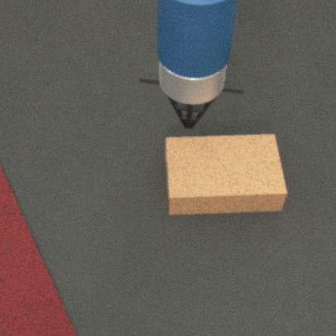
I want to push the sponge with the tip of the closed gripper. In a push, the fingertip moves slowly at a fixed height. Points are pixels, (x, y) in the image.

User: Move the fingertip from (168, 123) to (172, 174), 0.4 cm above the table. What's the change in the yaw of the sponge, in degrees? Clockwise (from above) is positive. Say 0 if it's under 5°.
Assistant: -22
